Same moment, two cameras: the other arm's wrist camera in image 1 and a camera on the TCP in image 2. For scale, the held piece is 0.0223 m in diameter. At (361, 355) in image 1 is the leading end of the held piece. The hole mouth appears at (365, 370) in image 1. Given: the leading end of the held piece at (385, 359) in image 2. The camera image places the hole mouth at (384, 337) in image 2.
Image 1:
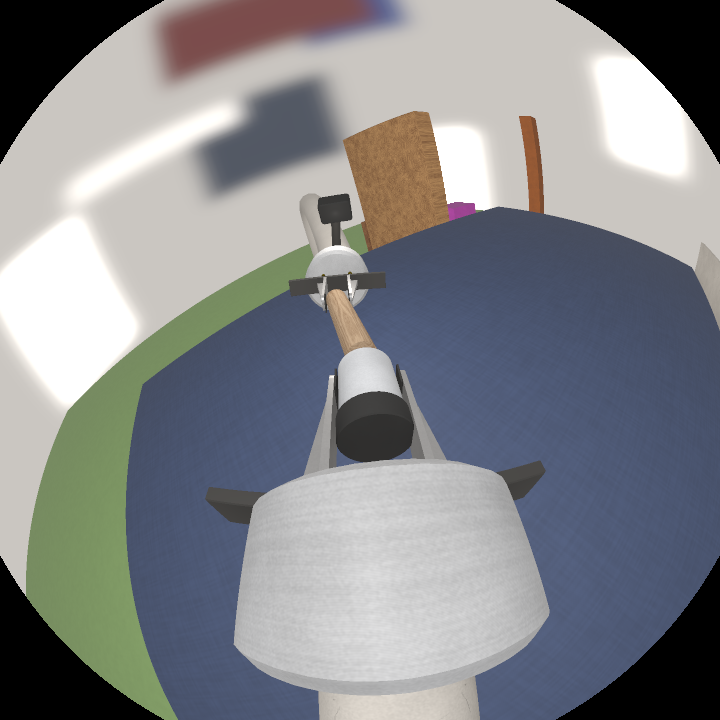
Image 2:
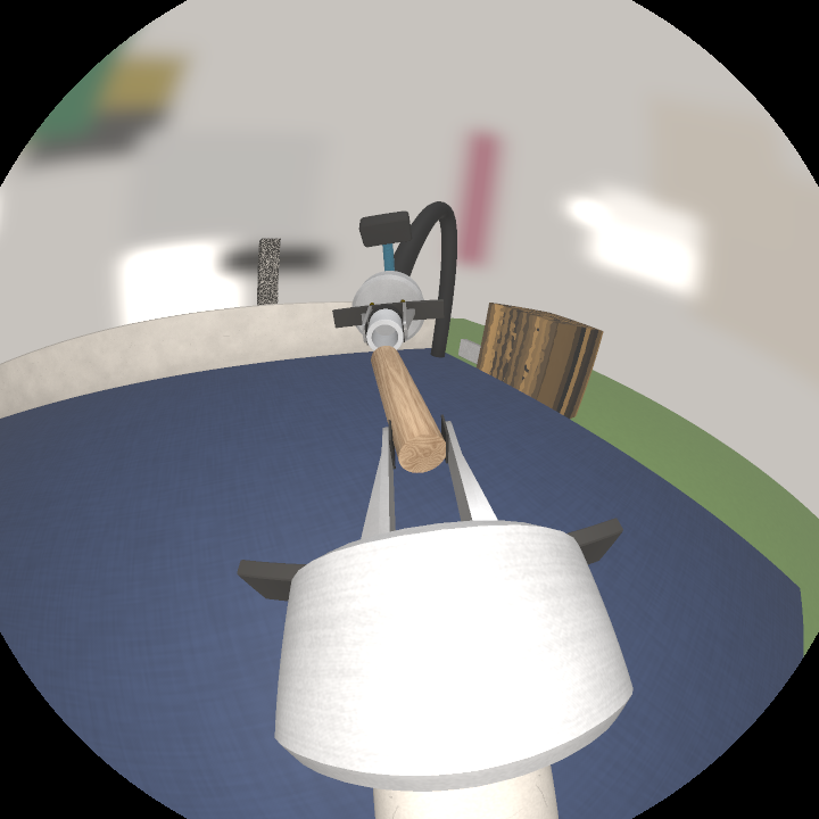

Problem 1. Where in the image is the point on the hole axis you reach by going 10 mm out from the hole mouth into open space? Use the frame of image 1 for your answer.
(363, 360)
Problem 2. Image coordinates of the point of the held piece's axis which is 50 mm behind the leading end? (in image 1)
(347, 324)
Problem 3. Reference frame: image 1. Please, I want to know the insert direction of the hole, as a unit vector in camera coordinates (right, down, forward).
[0.08, 0.55, -0.83]
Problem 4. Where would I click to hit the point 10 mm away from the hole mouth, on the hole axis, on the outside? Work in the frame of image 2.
(384, 341)
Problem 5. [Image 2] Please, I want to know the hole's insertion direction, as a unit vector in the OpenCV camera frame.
[-0.06, -0.55, 0.83]
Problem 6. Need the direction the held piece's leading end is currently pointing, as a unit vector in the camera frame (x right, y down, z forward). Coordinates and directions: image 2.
[-0.22, -0.52, 0.83]
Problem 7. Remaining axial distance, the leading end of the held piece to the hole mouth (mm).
28.5 mm
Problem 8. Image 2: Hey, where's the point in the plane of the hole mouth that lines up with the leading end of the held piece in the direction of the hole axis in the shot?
(385, 346)
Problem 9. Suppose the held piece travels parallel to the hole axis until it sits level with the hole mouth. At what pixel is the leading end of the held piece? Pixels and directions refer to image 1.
(366, 381)
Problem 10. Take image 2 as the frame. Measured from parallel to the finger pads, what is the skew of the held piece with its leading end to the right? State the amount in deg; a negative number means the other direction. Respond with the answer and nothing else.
-9
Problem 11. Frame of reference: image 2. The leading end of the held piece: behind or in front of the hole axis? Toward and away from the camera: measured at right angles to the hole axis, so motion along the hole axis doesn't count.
behind
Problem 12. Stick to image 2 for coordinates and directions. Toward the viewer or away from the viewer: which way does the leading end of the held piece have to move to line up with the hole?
toward
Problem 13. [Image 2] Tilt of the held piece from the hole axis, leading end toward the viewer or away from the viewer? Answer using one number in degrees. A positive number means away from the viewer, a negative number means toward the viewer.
2
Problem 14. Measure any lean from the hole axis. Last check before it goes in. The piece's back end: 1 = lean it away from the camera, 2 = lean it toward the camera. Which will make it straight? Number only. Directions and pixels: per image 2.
1
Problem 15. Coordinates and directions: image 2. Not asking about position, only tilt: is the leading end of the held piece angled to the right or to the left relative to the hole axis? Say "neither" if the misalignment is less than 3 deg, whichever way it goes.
left
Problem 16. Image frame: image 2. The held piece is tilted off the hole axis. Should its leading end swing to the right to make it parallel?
yes
